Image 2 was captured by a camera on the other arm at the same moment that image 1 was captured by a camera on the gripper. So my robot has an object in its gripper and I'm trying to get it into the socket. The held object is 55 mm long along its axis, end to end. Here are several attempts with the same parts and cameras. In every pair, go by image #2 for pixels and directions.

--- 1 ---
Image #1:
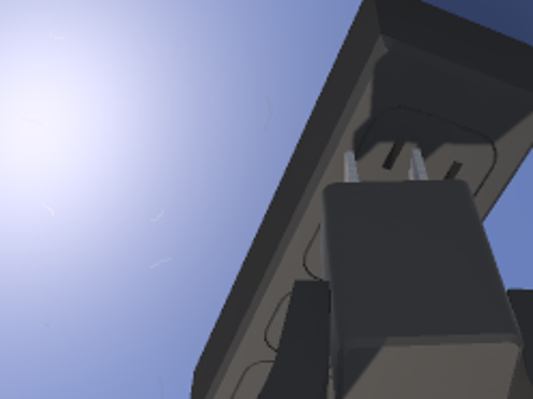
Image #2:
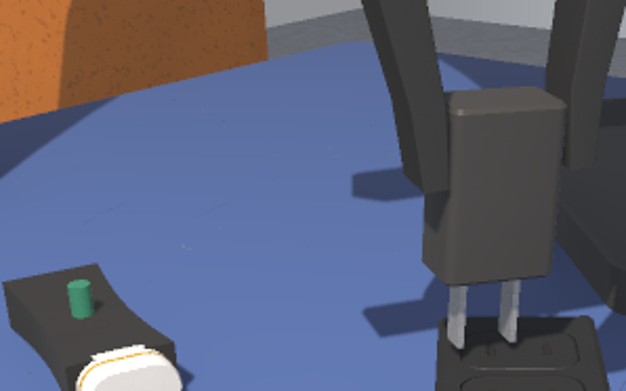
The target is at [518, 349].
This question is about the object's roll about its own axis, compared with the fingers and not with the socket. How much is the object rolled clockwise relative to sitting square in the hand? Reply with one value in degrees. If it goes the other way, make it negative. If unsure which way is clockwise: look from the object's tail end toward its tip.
-1
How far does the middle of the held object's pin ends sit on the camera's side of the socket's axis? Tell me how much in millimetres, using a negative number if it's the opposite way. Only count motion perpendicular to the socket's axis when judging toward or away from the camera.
1.1
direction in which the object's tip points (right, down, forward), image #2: [-0.01, 0.88, 0.47]
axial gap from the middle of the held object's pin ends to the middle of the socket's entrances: 2.7 mm

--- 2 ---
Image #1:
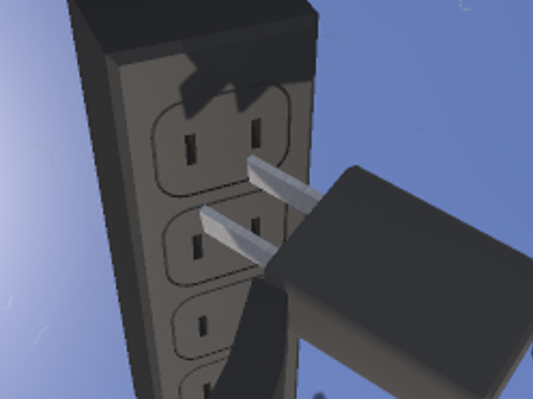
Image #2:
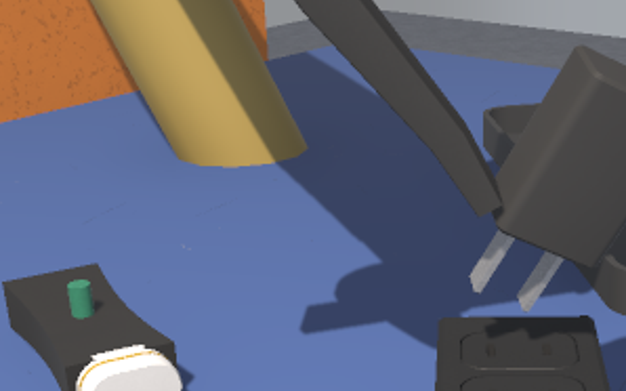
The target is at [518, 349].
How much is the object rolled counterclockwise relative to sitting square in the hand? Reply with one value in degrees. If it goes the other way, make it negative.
4
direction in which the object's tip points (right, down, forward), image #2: [-0.45, 0.73, 0.52]
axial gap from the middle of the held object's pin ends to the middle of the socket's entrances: 13.4 mm

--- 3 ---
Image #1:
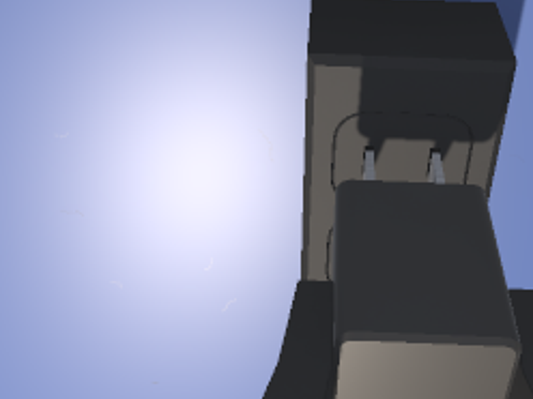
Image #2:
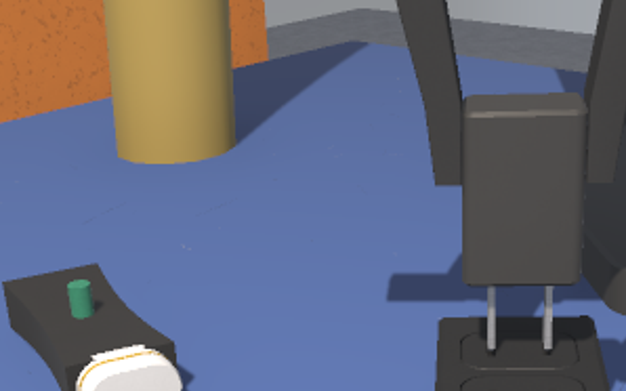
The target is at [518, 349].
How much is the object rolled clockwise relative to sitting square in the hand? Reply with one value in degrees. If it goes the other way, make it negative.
0
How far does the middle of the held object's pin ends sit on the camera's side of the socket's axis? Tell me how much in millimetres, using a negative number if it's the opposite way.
0.0
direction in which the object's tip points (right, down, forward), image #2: [0.04, 0.89, 0.46]
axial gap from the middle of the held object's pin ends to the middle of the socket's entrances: 1.2 mm
